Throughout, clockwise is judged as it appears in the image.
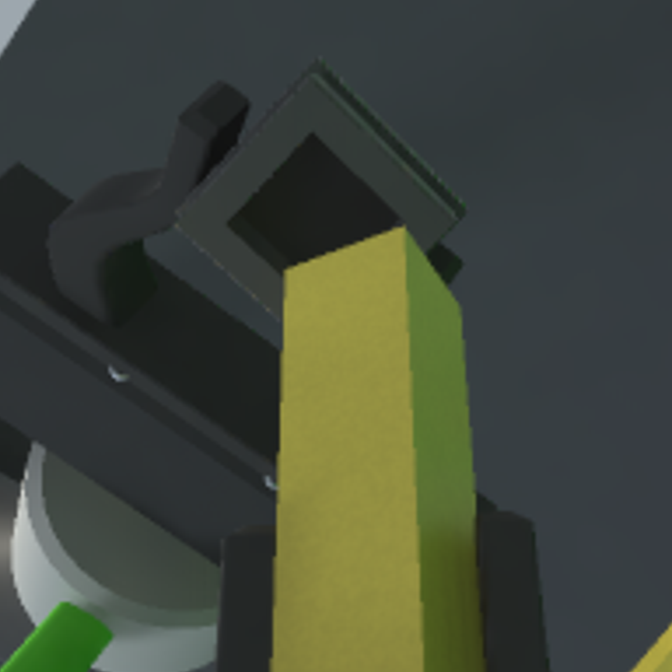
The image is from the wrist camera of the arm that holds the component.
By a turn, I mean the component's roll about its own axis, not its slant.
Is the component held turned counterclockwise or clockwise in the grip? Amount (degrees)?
Counterclockwise, 24.1°
